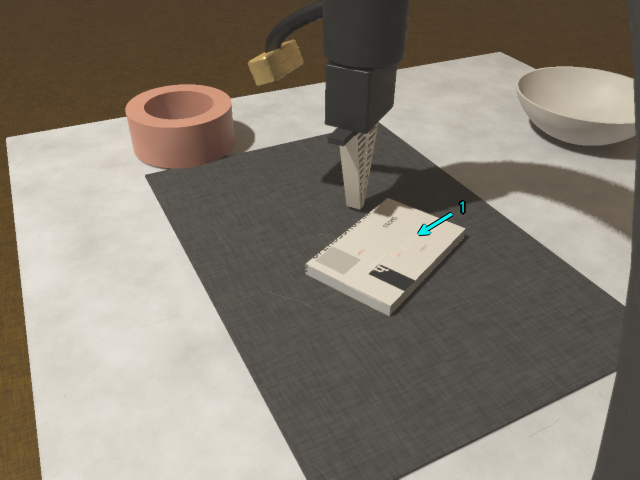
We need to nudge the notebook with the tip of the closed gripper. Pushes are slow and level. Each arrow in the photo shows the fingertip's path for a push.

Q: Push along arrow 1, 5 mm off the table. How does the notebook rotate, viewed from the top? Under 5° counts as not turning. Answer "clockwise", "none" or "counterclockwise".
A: none
